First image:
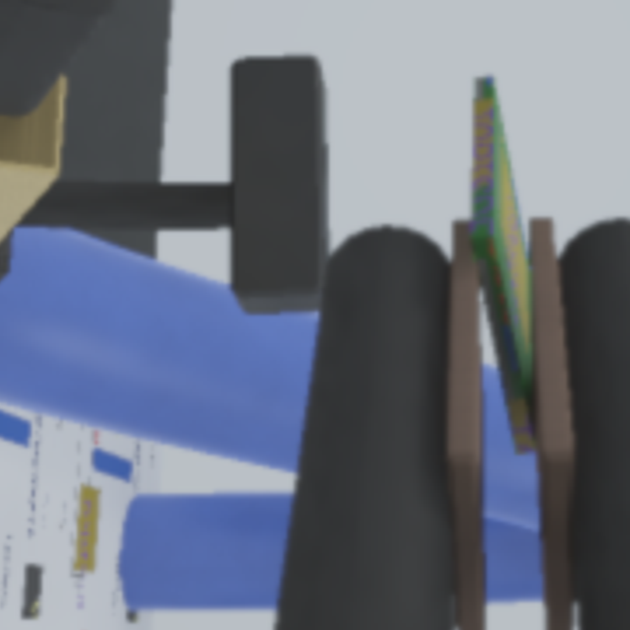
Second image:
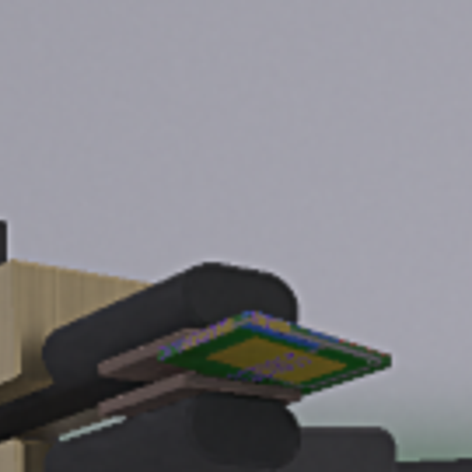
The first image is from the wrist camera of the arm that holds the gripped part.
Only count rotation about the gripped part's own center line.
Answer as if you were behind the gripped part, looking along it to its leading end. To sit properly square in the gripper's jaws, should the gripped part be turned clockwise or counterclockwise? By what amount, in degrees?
clockwise, 8°
